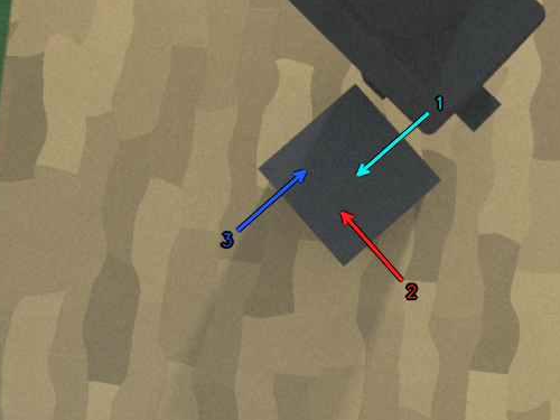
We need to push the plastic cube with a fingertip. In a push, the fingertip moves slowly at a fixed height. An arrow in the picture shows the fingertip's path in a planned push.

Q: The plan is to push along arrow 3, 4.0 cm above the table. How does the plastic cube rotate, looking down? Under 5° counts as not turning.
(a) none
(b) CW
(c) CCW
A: b
